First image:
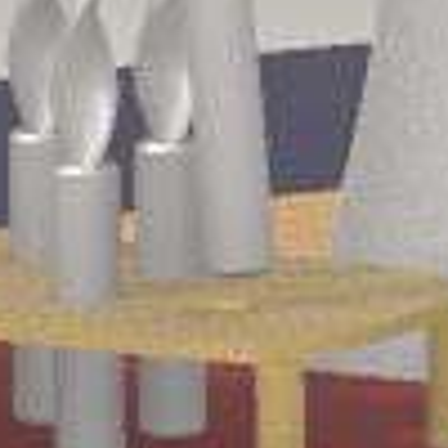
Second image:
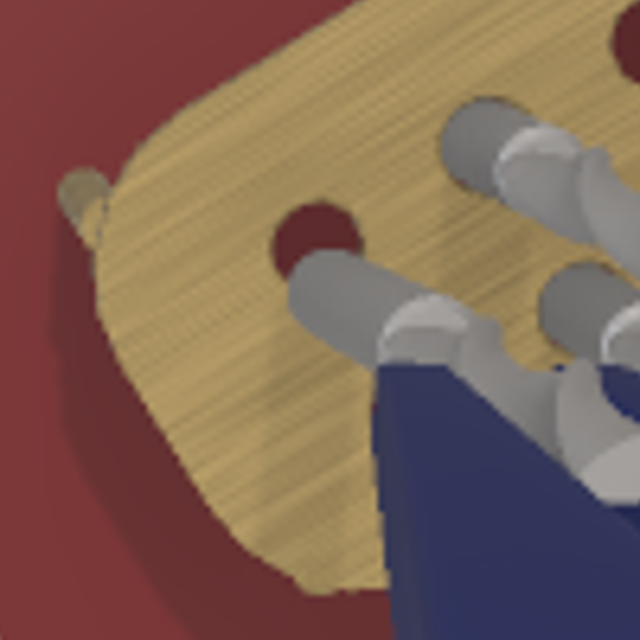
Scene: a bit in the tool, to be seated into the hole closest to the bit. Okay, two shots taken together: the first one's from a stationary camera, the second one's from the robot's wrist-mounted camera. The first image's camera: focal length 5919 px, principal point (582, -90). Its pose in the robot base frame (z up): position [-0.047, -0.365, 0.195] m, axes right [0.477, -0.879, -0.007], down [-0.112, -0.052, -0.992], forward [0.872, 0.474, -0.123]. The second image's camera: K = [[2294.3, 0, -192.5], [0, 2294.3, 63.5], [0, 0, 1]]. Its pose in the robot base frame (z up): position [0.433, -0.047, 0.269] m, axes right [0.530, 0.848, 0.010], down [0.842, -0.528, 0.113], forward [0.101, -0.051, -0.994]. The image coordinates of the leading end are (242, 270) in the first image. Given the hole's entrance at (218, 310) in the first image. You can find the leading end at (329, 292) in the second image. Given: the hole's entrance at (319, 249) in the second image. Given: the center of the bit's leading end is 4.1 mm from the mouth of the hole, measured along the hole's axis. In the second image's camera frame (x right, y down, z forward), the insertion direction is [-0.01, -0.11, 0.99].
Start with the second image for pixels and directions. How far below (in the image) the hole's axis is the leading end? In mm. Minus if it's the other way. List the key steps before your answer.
Leading end at (329, 292), hole at (319, 249)
Gap along the axis ≈ 4.1 mm
Pushed straight in, it lands at (318, 282)
Its miss has a component of 33.0 px toward the bottom of the picture
Scale that way ≈ 11.34 px/mm
Offset = 33.0 / 11.34 = 2.9 mm
Answer: +2.9
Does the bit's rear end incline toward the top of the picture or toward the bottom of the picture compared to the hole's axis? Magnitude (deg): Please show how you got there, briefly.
Leading end at (329, 292)
50 mm back along its center line: (507, 388)
If it were straight, that would be at (515, 459)
The difference has a component of 69.6 px toward the top of the picture
At about 15.41 px/mm, that's 69.6 / 15.41 = 4.5 mm
Its rear end leans asin(4.5 / 50) = 5° that way, so its leading end points toward the bottom of the picture
Answer: up, 5 degrees
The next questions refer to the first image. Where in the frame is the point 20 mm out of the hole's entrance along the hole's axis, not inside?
(216, 128)
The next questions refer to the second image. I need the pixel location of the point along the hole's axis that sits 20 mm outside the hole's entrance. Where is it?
(379, 299)
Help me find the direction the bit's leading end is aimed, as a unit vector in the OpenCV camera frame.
[0.00, -0.02, 1.00]
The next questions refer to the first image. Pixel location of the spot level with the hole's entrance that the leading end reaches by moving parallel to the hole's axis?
(242, 307)
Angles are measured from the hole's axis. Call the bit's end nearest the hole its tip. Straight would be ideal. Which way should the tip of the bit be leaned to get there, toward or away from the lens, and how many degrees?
Toward the lens, 3°
